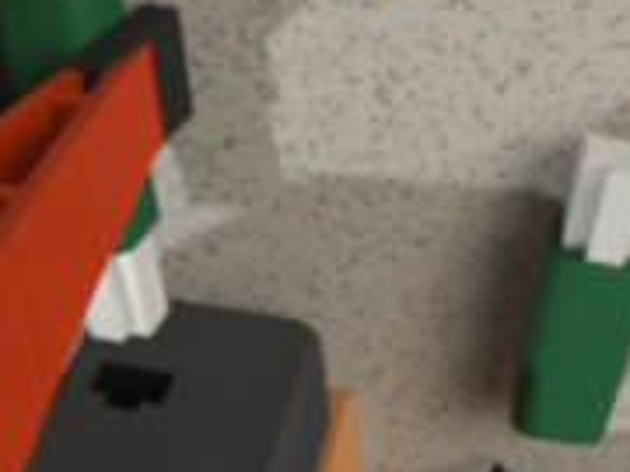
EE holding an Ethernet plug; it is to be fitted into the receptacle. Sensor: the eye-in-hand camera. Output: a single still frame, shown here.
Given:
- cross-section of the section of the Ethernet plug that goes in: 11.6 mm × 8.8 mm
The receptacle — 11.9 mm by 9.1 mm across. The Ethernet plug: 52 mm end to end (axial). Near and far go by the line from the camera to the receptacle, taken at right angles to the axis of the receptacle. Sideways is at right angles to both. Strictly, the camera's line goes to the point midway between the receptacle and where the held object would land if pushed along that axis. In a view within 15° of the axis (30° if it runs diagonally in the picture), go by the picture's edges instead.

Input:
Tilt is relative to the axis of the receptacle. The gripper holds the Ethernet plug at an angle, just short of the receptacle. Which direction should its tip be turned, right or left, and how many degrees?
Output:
Left, 2 degrees
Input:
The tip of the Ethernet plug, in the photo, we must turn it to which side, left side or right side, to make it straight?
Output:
left
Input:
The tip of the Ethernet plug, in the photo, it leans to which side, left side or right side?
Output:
right
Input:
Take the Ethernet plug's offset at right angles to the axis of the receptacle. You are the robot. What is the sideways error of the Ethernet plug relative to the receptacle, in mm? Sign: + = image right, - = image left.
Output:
+1.1 mm
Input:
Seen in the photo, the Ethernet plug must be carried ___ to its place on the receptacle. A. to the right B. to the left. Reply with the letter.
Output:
B
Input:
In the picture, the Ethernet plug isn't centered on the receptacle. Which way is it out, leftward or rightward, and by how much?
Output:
Rightward, 1.1 mm
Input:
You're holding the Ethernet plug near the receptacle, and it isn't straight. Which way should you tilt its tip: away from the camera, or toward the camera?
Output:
away
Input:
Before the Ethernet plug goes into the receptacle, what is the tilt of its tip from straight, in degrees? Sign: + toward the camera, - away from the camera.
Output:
+7°
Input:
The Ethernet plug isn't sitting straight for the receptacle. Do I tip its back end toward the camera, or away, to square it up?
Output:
Toward
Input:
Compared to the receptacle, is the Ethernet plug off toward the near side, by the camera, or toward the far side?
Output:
Toward the far side, 3.2 mm.
